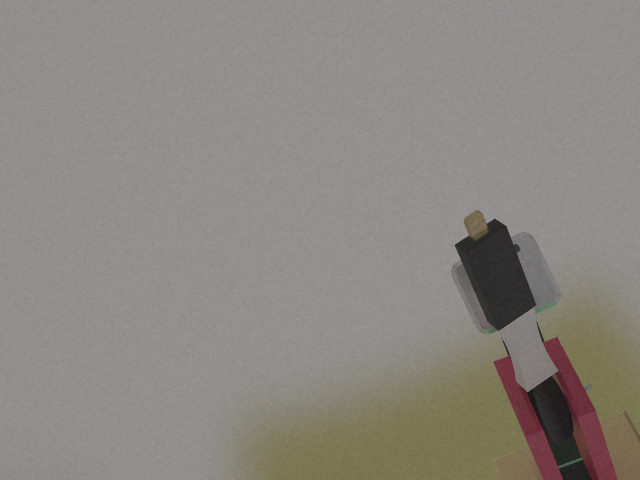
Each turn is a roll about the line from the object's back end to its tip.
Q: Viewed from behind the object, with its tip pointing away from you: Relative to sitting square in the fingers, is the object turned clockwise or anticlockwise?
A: clockwise
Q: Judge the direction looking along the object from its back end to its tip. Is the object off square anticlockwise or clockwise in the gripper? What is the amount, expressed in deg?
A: 18° clockwise
